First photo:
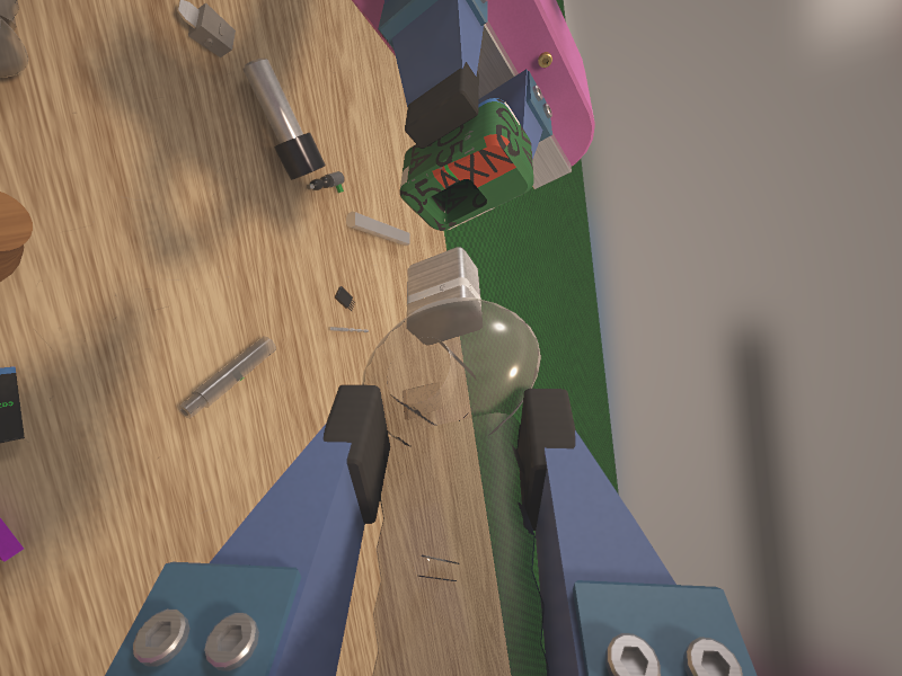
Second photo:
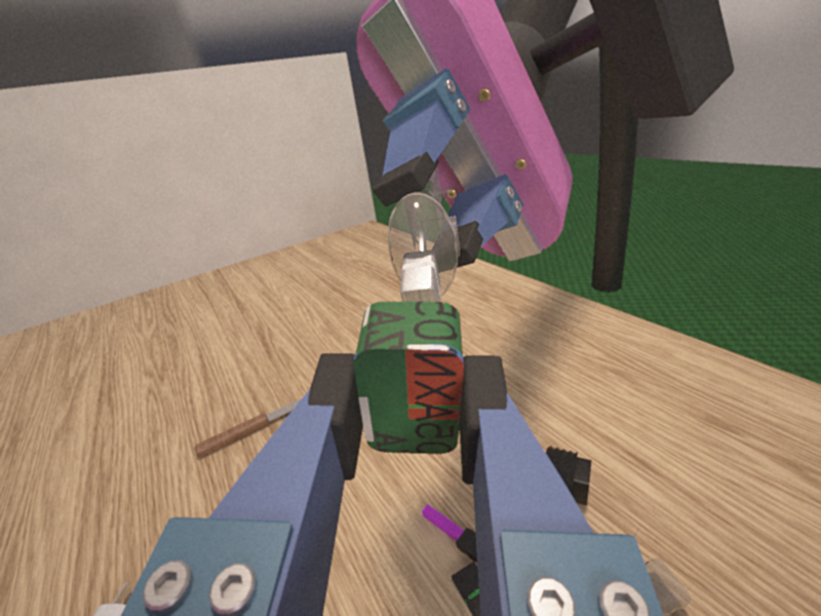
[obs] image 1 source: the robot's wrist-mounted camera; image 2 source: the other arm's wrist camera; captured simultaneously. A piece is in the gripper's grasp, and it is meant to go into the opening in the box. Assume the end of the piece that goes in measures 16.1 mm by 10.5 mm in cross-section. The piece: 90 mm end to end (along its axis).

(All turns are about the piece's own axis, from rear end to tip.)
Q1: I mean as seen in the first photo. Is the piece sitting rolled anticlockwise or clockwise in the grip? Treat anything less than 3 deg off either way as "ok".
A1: Anticlockwise

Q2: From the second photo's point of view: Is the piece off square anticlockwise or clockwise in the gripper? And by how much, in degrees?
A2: Clockwise, 24 deg

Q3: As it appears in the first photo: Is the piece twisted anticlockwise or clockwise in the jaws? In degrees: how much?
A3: Anticlockwise, 24 deg
